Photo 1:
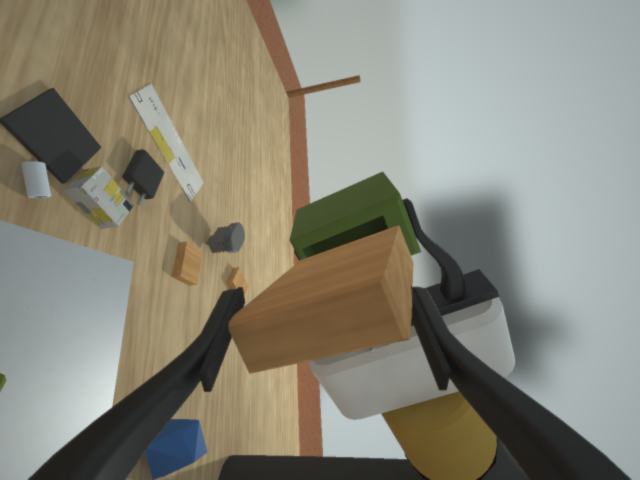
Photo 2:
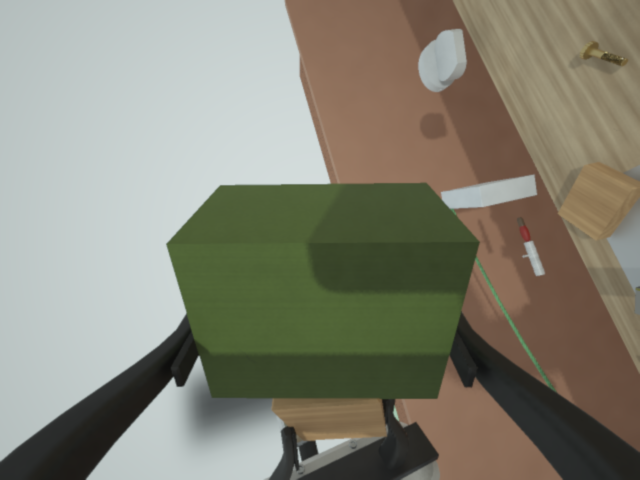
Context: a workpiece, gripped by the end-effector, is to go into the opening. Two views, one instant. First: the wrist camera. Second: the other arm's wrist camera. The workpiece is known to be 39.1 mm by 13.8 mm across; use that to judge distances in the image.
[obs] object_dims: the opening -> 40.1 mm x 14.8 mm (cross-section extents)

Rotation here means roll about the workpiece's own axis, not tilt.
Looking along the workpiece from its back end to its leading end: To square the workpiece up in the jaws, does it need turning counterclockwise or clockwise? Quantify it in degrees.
23 deg clockwise
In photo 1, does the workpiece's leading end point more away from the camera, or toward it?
away
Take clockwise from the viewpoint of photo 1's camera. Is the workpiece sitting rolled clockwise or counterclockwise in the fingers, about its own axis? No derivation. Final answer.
counterclockwise
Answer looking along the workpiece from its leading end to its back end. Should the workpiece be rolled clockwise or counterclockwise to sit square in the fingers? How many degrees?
23 deg counterclockwise
